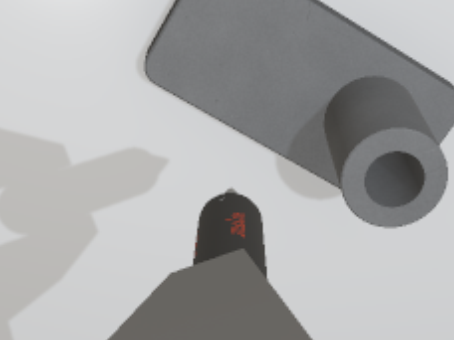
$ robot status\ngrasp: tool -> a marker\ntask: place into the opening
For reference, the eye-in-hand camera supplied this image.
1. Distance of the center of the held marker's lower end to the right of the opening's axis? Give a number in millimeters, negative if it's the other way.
-39
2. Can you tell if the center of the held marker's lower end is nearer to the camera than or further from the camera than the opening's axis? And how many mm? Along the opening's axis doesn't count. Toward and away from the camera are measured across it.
12 mm nearer
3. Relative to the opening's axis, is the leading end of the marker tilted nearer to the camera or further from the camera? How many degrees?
10° further
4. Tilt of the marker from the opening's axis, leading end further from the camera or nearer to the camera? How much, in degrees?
10° further
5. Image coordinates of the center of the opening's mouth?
(394, 179)
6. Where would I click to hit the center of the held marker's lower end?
(231, 190)
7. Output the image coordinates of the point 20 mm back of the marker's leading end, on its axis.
(230, 213)
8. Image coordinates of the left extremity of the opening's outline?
(364, 186)
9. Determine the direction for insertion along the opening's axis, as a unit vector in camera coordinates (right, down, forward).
[-0.03, -0.49, 0.87]
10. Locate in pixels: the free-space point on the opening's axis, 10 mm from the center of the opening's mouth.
(401, 196)
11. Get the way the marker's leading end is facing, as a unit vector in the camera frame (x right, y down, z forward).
[-0.01, -0.34, 0.94]
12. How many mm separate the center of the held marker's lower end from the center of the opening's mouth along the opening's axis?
10 mm
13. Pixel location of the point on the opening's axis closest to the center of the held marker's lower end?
(401, 196)
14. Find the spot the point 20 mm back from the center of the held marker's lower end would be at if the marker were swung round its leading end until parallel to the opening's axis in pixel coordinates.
(233, 228)
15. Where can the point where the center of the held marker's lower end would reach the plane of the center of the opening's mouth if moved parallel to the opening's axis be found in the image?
(230, 174)
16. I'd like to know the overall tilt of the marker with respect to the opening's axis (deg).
10
